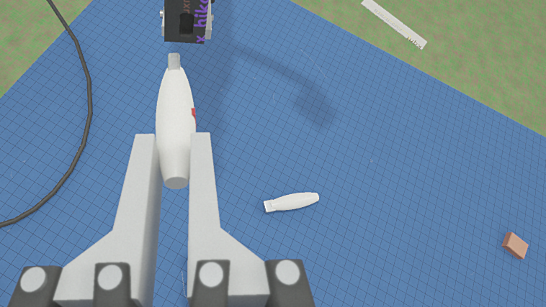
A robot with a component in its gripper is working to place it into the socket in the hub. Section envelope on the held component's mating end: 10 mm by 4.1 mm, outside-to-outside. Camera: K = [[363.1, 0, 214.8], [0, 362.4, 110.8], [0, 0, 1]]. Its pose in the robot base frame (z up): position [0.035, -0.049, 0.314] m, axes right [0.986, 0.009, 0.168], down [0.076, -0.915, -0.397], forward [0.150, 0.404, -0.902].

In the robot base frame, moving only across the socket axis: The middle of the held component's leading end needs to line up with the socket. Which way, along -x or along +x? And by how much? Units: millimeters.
+x, 3.4 mm
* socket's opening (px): (186, 25)
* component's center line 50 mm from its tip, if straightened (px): (166, 184)
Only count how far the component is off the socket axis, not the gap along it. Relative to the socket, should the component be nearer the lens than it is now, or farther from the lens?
Nearer
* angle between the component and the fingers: 3°
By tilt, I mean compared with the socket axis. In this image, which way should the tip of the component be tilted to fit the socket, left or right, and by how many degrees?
Right, 3 degrees
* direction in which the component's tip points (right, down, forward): [-0.08, -0.75, 0.66]
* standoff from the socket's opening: 18.6 mm
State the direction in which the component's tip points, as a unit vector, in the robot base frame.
[-0.04, 0.95, -0.31]
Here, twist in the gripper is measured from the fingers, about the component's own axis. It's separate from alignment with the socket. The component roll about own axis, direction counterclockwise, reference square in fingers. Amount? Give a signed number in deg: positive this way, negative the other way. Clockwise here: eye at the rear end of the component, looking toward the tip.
0
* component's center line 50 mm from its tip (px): (176, 182)
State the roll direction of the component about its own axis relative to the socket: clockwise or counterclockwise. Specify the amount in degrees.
counterclockwise, 7°
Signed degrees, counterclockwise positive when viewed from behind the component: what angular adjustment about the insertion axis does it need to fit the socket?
-7
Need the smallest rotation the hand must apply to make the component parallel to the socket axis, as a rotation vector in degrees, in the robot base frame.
[1, -1, -3]
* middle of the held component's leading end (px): (174, 63)
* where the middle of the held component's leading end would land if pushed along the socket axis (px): (177, 31)
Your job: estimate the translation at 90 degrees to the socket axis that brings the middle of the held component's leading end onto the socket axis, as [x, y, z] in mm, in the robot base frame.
[3.4, 1.0, 3.5]
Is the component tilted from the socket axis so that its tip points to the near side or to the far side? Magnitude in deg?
far side, 1°
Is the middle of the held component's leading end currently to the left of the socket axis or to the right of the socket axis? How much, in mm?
left, 3.5 mm
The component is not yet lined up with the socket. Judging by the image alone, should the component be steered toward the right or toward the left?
Toward the right
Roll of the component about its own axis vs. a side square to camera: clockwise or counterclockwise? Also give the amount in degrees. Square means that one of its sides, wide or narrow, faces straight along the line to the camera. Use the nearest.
counterclockwise, 5°
